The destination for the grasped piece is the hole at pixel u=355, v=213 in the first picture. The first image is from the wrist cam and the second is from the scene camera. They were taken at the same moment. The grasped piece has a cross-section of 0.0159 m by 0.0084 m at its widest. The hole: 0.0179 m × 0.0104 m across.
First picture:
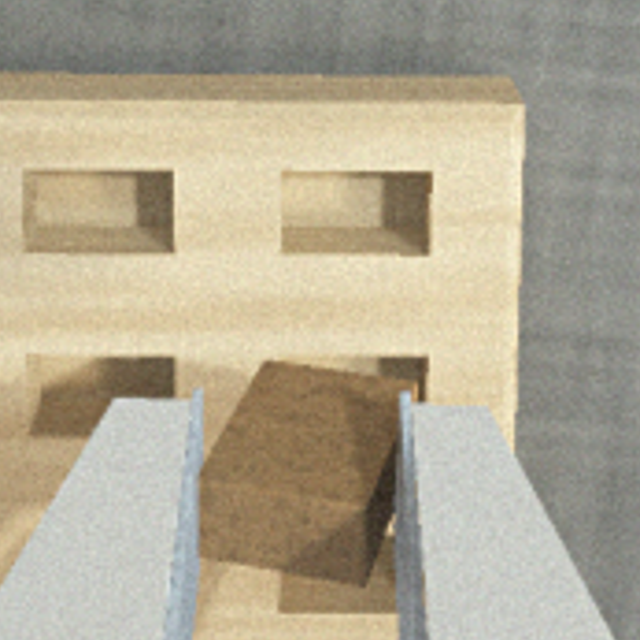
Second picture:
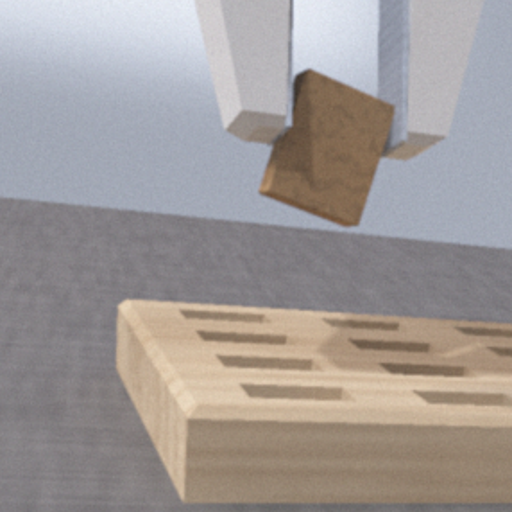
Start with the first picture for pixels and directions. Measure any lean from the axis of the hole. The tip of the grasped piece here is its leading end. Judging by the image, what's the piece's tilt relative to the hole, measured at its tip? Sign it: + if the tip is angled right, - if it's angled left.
16°

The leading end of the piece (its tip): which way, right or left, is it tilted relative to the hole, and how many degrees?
Right, 16°
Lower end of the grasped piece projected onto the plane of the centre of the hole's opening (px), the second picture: [296, 378]

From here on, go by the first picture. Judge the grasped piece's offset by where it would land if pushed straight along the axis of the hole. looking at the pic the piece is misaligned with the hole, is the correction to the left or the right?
to the right
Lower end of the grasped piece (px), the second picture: [308, 210]
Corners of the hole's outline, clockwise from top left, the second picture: [238, 383], [342, 387], [357, 401], [249, 397]
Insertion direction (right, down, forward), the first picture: [-0.02, -0.15, 0.99]
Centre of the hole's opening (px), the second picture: [297, 392]
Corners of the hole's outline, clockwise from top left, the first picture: [280, 170], [432, 171], [430, 255], [280, 255]

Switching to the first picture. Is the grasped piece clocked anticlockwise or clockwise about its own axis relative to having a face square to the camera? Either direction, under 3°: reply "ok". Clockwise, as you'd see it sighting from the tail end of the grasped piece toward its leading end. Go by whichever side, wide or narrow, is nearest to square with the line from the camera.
Anticlockwise
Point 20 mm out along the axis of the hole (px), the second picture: [305, 274]
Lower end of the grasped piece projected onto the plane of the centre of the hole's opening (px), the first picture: [336, 299]

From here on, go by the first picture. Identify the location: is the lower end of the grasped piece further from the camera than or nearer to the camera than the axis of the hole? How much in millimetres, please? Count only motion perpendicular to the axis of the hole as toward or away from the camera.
Further, 10 mm
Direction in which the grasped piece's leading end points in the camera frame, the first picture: [0.26, -0.28, 0.93]
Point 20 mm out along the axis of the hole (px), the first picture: [360, 272]
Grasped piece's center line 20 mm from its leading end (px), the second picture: [343, 97]

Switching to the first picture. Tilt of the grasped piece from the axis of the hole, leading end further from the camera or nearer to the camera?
Nearer

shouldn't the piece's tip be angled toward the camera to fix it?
no
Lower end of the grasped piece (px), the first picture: [340, 404]

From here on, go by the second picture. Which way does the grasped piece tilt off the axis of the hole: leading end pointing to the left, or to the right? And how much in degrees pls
Left, 13°

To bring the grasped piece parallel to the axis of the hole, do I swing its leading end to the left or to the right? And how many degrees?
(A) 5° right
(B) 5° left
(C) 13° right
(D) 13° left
C
